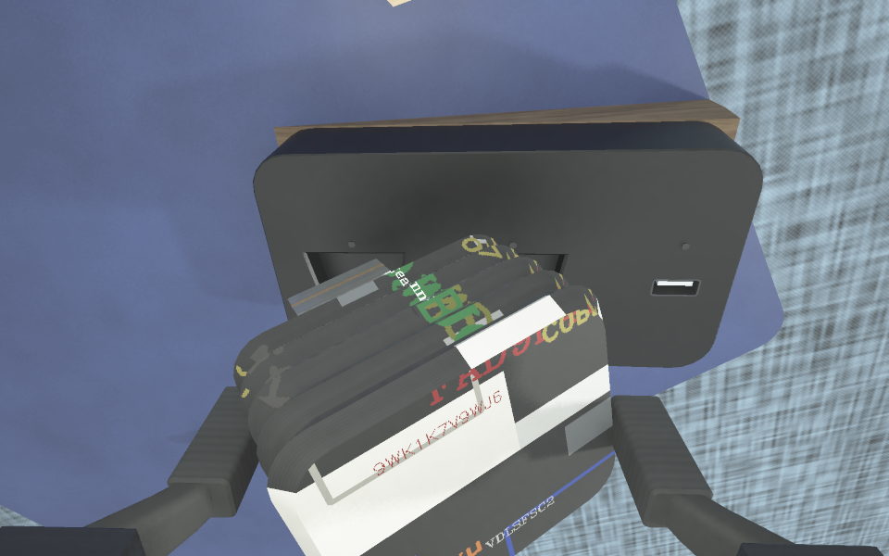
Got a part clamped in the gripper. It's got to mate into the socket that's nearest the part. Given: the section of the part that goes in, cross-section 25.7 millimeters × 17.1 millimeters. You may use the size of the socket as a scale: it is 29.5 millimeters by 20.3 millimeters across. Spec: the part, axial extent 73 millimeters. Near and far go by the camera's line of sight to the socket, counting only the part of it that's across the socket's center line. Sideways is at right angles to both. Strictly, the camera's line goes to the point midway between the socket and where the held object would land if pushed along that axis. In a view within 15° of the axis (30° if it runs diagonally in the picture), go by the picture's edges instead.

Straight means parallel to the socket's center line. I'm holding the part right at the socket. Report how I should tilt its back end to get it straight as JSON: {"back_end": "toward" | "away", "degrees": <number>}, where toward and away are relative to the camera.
{"back_end": "away", "degrees": 24}

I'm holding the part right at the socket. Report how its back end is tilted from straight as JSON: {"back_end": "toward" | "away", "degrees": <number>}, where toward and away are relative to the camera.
{"back_end": "toward", "degrees": 24}

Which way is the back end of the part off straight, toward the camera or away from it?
Toward the camera, by 24°.

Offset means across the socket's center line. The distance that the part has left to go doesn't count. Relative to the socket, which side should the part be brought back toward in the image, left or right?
Right

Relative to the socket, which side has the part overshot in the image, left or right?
Left

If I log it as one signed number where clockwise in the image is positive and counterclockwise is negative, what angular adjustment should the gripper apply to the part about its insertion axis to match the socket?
10°

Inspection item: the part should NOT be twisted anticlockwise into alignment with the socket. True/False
True

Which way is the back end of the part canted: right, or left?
It's canted right.

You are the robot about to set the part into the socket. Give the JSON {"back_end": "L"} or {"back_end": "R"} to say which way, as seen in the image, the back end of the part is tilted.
{"back_end": "R"}

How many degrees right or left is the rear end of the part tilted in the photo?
27° right.

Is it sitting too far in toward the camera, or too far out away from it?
Too far in toward the camera
